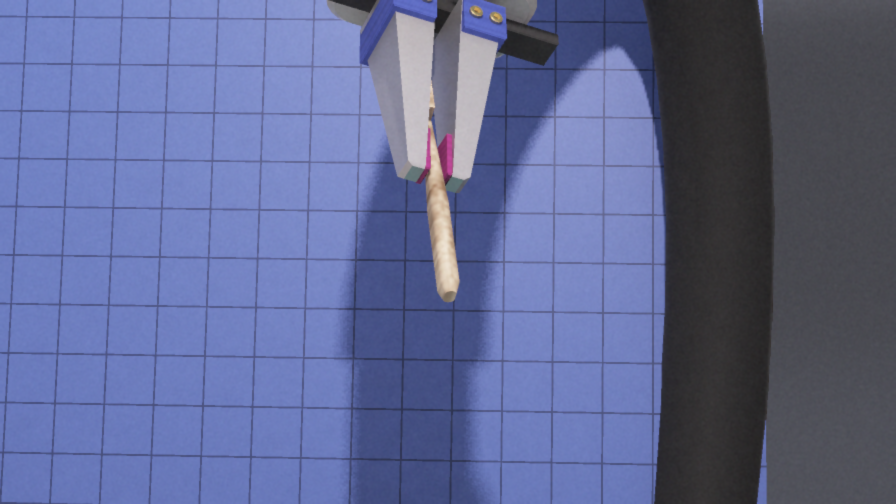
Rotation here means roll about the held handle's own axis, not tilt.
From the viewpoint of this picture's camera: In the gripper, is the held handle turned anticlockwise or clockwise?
Anticlockwise
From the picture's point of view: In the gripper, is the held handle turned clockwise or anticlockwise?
Anticlockwise
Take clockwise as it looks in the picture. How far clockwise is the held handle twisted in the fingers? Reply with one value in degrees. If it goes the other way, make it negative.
-12.0
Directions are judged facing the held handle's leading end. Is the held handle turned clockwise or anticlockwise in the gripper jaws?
Anticlockwise
